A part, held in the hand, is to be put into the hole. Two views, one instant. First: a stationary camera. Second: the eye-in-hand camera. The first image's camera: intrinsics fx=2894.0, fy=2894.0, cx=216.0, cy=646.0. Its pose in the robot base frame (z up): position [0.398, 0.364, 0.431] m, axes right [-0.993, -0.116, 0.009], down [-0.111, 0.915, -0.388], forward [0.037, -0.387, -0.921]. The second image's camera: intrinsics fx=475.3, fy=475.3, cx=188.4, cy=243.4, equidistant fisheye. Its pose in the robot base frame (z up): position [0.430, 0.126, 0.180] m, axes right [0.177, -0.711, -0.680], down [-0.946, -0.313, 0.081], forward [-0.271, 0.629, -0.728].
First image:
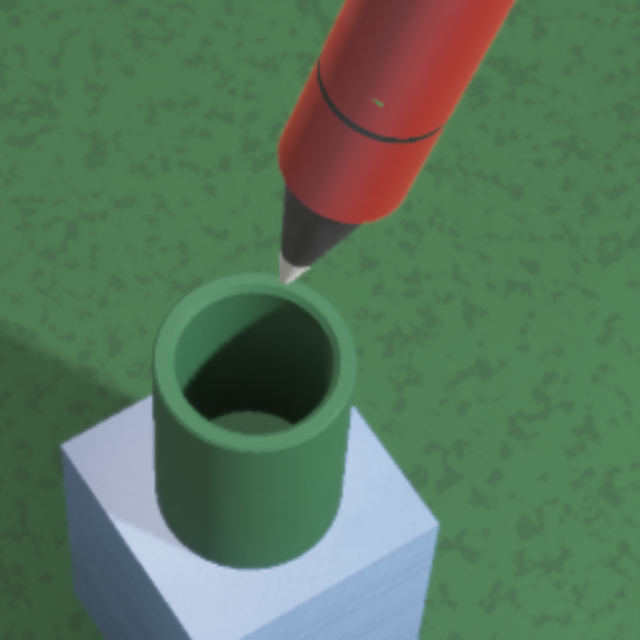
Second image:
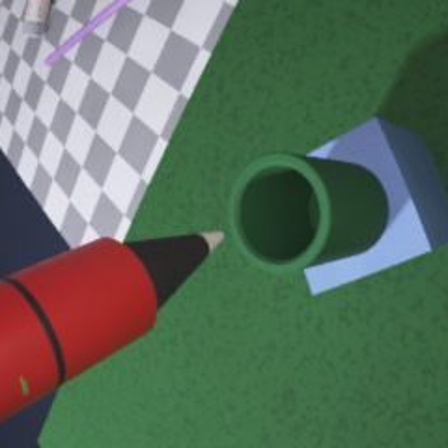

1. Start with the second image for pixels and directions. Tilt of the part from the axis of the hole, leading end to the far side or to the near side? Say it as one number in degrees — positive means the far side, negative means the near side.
-1
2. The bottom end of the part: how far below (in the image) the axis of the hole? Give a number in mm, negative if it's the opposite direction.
4
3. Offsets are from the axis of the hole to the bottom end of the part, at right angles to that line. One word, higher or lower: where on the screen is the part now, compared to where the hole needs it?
lower
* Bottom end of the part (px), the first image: (285, 278)
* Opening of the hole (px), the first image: (254, 359)
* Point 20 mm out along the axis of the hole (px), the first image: (257, 284)
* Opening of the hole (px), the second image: (275, 213)
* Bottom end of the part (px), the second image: (220, 235)
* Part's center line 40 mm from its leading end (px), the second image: (42, 326)
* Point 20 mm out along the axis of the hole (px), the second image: (218, 216)
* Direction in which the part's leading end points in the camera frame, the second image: [0.65, -0.32, 0.69]
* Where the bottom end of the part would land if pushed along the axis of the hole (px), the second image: (277, 229)
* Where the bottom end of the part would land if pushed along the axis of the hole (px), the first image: (280, 353)
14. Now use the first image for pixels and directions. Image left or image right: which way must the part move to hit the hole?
Image left
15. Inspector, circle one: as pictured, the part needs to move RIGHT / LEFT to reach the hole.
Left
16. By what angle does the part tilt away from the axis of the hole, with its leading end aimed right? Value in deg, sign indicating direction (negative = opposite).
-14
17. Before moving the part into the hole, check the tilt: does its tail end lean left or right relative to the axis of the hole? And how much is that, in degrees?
Right, 14 deg
